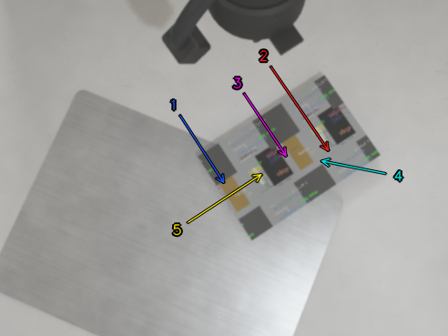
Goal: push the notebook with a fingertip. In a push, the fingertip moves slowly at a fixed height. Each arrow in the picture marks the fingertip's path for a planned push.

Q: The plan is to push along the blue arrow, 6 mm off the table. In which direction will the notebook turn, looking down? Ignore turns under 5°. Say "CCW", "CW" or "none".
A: CCW
